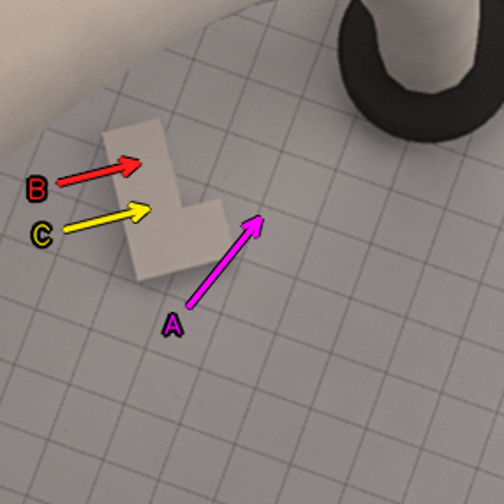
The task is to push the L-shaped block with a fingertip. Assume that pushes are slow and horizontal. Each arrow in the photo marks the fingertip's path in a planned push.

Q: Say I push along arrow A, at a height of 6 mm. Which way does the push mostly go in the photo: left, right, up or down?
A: up

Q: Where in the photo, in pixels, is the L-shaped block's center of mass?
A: (162, 207)

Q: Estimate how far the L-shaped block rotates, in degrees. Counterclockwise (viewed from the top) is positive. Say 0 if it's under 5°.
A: 27
